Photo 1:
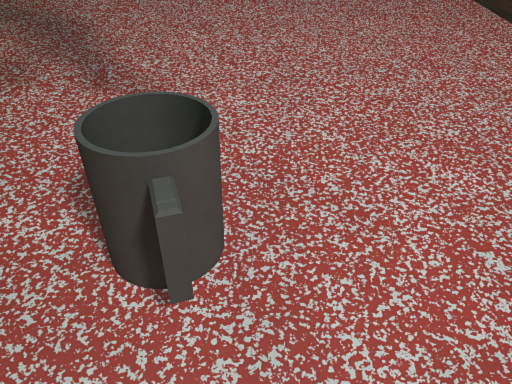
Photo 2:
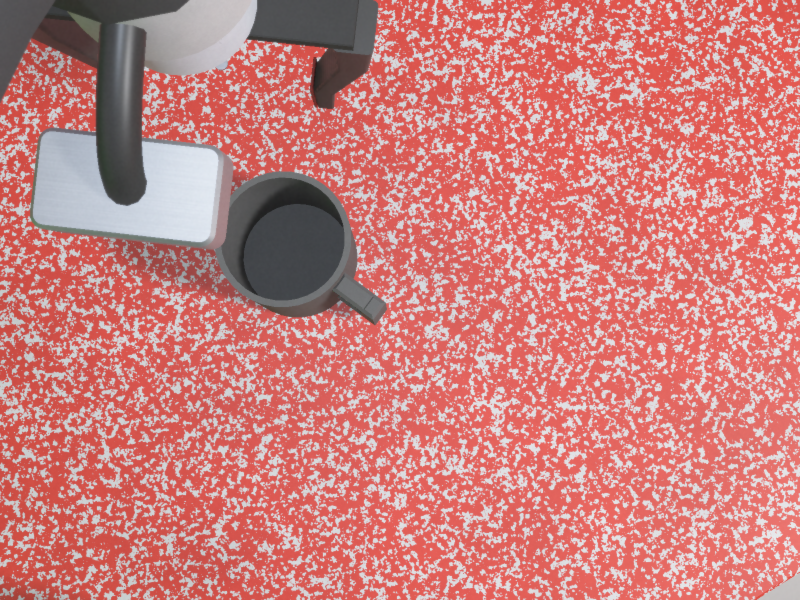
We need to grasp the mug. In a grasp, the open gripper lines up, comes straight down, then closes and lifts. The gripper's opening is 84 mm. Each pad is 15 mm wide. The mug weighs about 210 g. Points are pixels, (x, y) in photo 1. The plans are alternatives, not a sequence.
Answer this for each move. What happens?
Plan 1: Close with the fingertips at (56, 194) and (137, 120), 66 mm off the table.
It slips out as the fingers close.
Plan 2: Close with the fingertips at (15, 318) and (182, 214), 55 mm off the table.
A finger hits the mug on the way in.
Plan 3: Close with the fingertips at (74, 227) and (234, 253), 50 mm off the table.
It's held firmly, and lifts cleanly.
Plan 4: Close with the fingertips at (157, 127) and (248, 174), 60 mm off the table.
It slips out as the fingers close.
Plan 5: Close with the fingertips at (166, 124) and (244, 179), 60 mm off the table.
It slips out as the fingers close.
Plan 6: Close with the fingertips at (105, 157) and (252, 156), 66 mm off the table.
A finger hits the mug on the way in.
